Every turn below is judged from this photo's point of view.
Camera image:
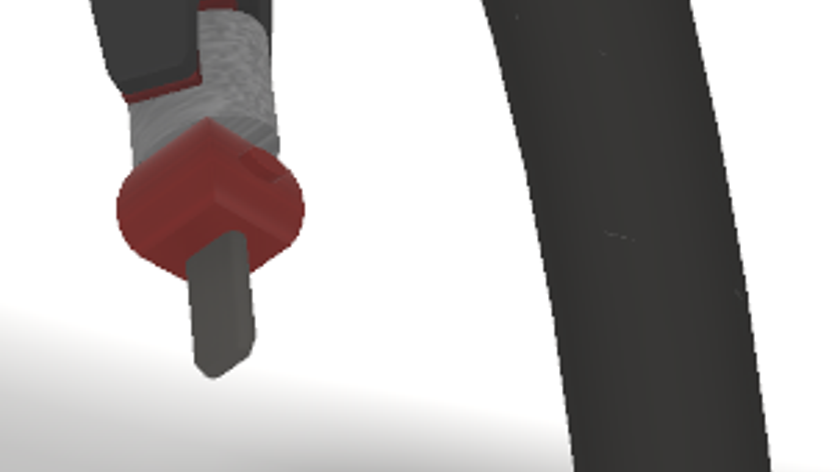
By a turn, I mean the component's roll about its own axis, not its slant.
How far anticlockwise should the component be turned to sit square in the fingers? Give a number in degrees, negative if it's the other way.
-25
